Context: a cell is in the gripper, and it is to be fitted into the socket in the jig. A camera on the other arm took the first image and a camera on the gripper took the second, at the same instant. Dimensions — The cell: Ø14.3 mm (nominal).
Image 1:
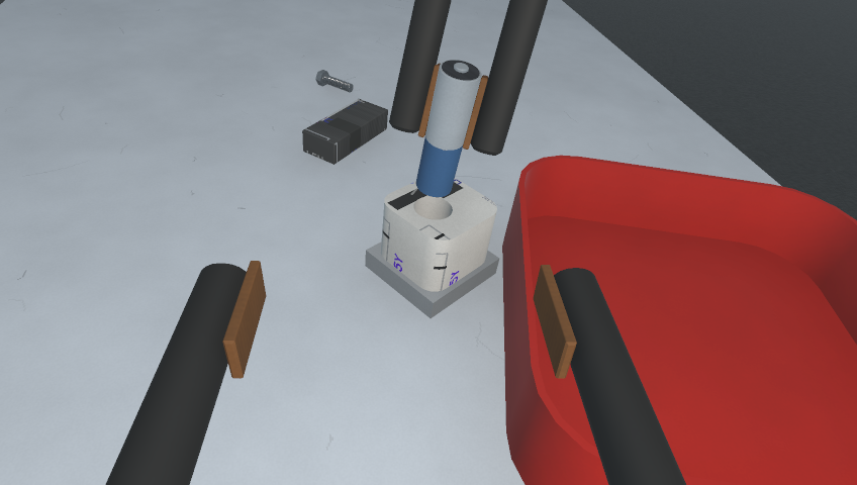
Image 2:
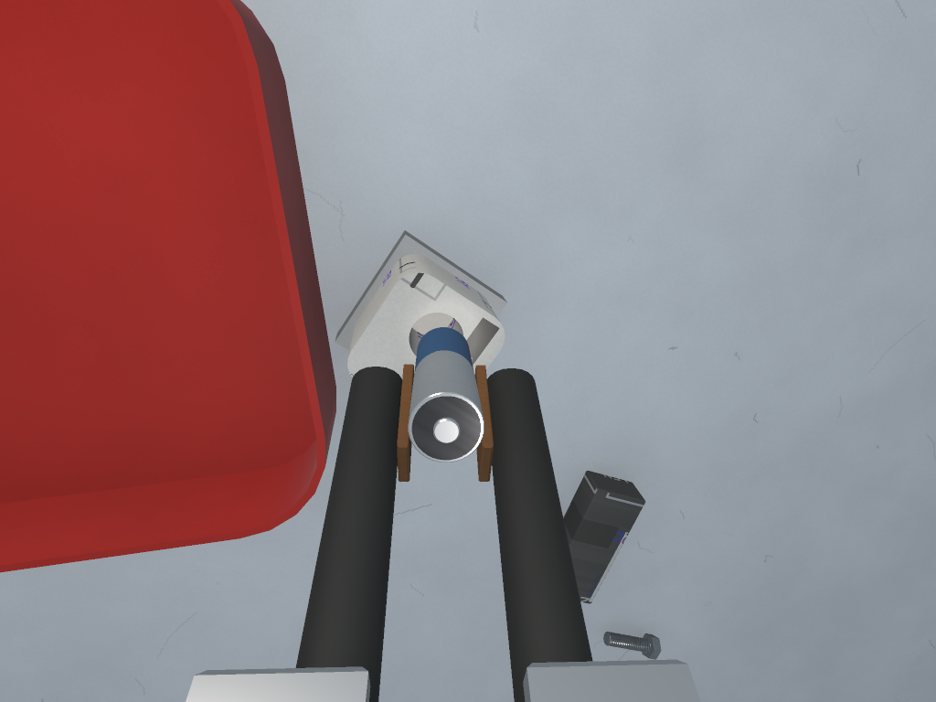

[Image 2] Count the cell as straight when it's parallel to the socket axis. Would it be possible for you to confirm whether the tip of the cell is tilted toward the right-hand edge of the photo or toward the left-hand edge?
It is tilted toward the right-hand edge.
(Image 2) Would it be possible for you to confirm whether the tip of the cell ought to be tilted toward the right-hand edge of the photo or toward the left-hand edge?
It ought to be tilted toward the left-hand edge.
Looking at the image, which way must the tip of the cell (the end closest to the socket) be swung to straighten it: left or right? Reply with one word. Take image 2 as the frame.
left
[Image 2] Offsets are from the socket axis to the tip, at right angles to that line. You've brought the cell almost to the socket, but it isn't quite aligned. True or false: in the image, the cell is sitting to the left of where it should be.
False
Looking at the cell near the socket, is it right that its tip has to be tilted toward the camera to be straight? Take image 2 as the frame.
Yes
